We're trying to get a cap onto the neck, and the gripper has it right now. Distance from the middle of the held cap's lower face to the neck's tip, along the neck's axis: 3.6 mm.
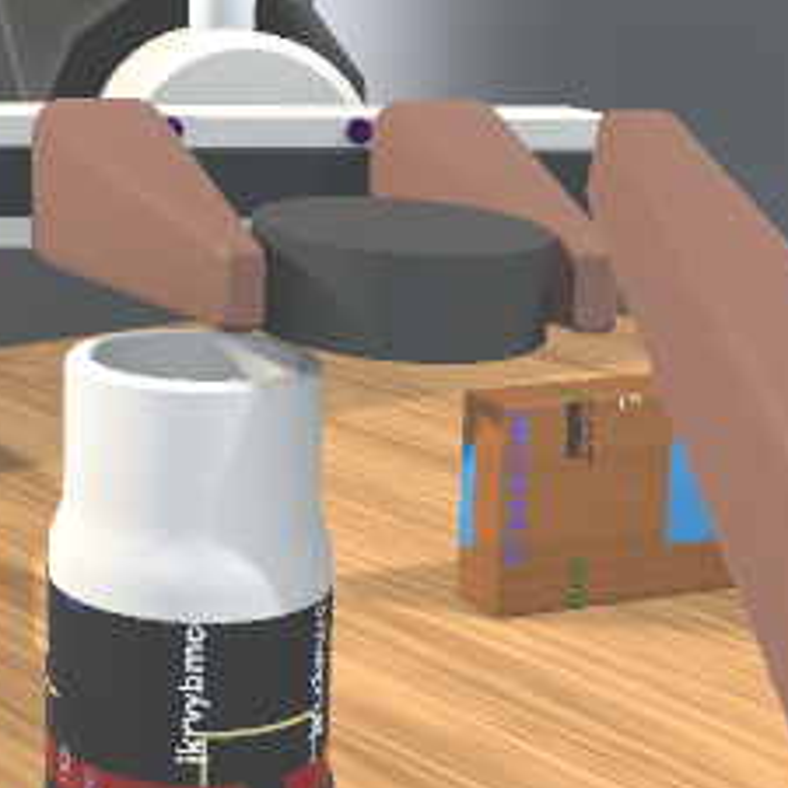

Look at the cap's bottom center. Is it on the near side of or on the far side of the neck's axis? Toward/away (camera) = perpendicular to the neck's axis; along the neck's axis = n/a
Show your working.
Bottom at x=394, y=325, neck at x=193, y=355
Gap along the axis ≈ 3.6 mm
Pushed straight on, it lands at x=393, y=354
Its miss has a component of 9.7 px to the far side
Scale that way ≈ 1.85 px/mm
Offset = 9.7 / 1.85 = 5.2 mm
So: far side

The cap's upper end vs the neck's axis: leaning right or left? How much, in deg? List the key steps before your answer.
Bottom at x=394, y=325
10 mm back along its center line: x=399, y=245
If it were straight, that would be at x=397, y=244
The difference has a component of 2.8 px right
At about 8.39 px/mm, that's 2.8 / 8.39 = 0.3 mm
Its upper end leans asin(0.3 / 10) = 2° that way, so its bottom points left
So: right, 2°

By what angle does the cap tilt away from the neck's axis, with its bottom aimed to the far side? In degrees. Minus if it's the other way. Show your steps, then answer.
If it were straight, the cap would be seen about 78° from end-on
It's seen about 77° from end-on
Its upper end leans 78 - 77 = 1° to the near side, so its bottom points to the far side
So: 1

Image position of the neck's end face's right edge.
x=318, y=361

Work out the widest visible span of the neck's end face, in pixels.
247 px

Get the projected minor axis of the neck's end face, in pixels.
56 px

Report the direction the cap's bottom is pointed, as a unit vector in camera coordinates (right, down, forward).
[-0.04, 0.99, 0.15]
